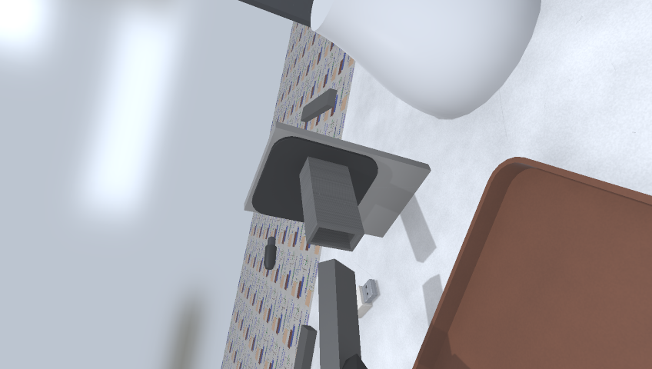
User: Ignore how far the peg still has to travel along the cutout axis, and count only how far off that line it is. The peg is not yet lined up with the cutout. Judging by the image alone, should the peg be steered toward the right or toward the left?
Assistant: Toward the right
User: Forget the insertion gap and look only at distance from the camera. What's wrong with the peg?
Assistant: Too far from the camera.
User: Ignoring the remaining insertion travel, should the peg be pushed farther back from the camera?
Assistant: No.
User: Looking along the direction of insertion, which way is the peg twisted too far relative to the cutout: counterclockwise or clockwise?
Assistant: clockwise
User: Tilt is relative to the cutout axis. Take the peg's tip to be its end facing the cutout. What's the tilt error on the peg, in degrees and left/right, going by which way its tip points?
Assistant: 6° right
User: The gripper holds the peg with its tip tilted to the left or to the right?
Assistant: The tip is tilted to the right.
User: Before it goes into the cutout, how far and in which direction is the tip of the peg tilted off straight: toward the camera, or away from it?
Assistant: 14° toward the camera
